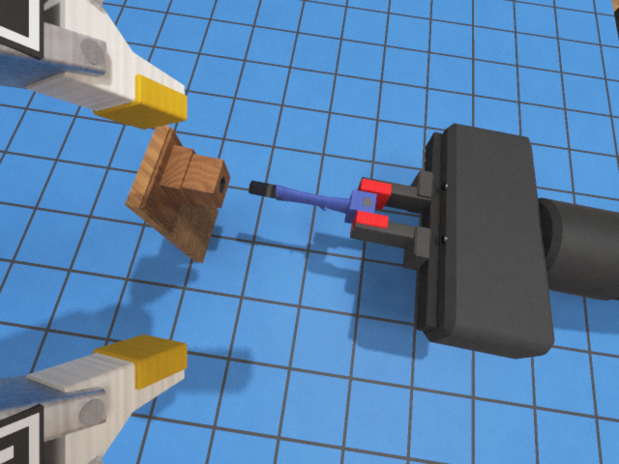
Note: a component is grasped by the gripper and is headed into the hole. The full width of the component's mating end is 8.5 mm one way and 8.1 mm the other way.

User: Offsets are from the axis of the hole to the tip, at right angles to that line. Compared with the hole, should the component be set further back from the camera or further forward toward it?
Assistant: Further forward
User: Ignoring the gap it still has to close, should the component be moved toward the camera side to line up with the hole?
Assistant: Yes
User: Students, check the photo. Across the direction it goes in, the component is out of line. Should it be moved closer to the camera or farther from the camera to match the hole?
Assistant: Closer
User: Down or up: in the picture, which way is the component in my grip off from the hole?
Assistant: up
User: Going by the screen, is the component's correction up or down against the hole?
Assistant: The correction is down on the screen.
